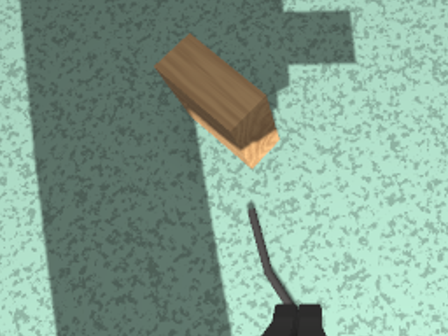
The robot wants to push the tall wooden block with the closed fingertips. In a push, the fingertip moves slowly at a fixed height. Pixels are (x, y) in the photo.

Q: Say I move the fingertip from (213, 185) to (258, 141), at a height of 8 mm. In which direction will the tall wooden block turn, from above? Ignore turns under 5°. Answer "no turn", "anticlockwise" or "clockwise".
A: anticlockwise
